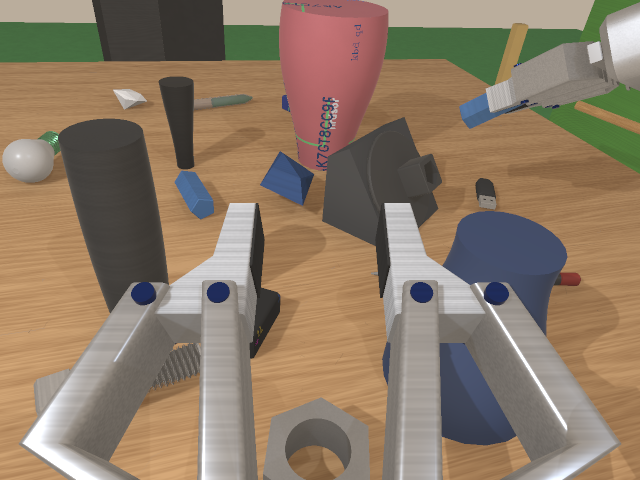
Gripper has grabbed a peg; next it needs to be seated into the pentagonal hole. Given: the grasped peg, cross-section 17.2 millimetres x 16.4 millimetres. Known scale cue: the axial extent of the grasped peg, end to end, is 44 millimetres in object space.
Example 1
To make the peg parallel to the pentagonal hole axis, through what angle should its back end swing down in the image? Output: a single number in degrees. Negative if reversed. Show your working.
Tip at (464, 117)
10 mm back along its center line: (478, 110)
If it were straight, that would be at (478, 112)
The difference has a component of 2.0 px up in the image
At about 1.51 px/mm, that's 2.0 / 1.51 = 1.3 mm
Its back end leans asin(1.3 / 10) = 7° that way, so its tip points down in the image
Answer: +7
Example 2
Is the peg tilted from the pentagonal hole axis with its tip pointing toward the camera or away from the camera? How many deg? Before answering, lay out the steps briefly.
If it were straight, the peg would be seen about 66° from end-on
It's seen about 74° from end-on
Its back end leans 74 - 66 = 8° away from the camera, so its tip points toward the camera
Answer: toward, 8 degrees
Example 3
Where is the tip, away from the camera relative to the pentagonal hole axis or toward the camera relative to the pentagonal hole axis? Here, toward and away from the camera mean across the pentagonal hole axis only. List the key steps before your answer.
Tip at (464, 117), pentagonal hole at (431, 172)
Gap along the axis ≈ 21.7 mm
Pushed straight in, it lands at (436, 126)
Its miss has a component of 17.3 px away from the camera
Scale that way ≈ 0.7 px/mm
Offset = 17.3 / 0.7 = 24.7 mm
Answer: away
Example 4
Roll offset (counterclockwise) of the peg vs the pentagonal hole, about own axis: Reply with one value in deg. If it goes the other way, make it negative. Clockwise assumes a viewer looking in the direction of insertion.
-18
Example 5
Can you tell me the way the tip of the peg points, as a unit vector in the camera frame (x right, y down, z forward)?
[-0.74, 0.28, 0.61]
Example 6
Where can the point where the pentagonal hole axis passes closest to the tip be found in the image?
(460, 165)
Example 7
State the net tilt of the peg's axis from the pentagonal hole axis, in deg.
11 degrees
